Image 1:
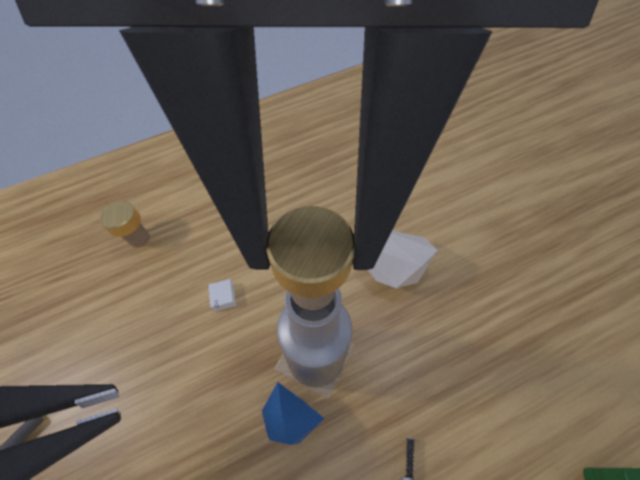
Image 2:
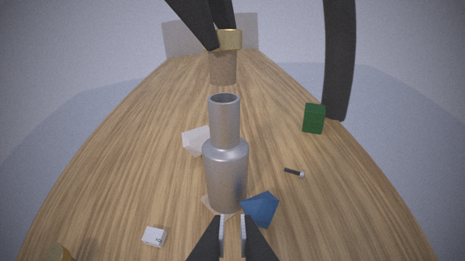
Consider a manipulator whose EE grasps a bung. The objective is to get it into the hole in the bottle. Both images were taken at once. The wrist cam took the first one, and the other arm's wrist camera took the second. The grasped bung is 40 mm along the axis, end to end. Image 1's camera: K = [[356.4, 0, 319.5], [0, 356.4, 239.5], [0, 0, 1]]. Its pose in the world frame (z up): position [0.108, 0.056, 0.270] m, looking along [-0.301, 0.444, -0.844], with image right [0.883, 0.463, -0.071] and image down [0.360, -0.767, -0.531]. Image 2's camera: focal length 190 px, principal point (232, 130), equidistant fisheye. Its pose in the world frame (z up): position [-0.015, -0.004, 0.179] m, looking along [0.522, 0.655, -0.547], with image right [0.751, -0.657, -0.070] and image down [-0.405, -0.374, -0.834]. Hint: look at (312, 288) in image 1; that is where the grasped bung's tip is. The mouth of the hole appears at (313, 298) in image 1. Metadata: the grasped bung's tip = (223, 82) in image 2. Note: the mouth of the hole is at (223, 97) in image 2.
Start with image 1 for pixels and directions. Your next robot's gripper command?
It's lined up and straight, so slide it straight in.
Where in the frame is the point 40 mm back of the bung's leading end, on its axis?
(310, 240)
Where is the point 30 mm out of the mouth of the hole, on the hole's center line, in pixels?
(312, 270)
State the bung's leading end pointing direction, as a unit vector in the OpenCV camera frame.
[0.00, 0.50, 0.87]
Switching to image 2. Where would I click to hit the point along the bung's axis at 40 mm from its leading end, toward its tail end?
(222, 29)
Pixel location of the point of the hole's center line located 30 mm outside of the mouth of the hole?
(222, 59)
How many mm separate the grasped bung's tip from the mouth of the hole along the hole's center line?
12 mm
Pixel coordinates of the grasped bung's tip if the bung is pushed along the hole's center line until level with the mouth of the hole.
(223, 97)
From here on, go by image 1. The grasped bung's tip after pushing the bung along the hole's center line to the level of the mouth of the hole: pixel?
(313, 298)
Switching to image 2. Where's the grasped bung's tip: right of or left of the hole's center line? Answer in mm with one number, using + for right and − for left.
0
